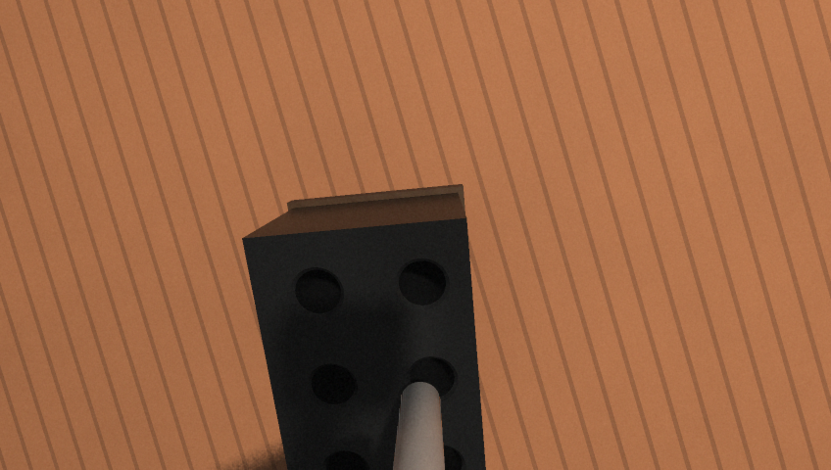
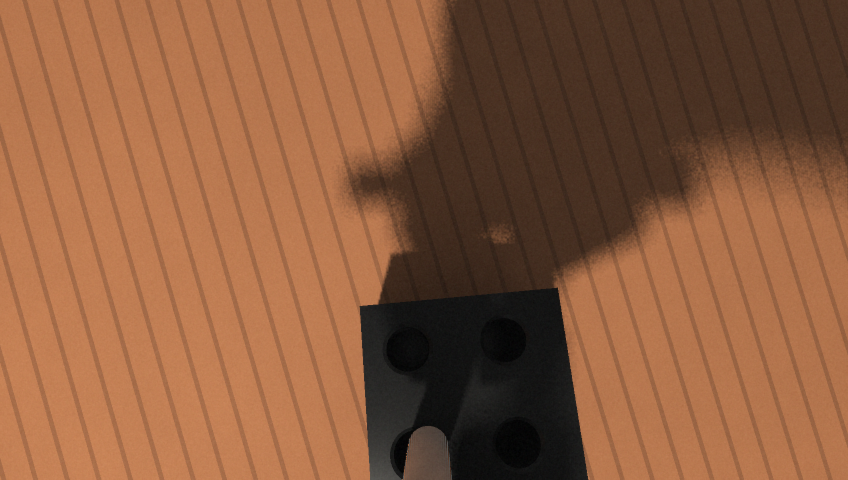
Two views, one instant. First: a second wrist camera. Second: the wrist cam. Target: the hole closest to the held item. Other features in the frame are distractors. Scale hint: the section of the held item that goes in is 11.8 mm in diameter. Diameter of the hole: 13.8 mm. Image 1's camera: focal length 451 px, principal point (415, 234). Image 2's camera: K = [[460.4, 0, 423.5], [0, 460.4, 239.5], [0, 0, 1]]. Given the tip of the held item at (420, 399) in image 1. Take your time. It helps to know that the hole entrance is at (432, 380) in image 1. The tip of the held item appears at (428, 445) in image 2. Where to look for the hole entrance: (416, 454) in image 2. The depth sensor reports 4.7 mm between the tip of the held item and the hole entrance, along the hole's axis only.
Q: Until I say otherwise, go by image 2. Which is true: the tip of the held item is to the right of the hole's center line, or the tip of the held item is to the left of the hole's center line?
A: Right
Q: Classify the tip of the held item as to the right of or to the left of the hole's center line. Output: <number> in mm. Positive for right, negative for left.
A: +3.5
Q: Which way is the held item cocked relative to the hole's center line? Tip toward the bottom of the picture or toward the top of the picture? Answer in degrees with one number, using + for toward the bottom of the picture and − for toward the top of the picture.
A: -6
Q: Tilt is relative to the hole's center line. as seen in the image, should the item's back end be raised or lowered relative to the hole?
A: it should be raised.
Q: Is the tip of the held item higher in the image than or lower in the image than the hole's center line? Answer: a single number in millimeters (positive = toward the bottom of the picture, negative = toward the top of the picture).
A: -3.5
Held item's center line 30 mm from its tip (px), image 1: (419, 462)
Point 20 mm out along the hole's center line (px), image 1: (431, 421)
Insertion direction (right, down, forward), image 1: [0.04, -0.24, 0.97]
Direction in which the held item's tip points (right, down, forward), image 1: [0.02, -0.13, 0.99]
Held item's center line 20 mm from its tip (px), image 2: (427, 472)
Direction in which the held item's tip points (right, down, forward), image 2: [0.02, 0.12, 0.99]
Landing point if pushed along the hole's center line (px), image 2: (427, 442)
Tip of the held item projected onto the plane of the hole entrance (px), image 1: (420, 390)
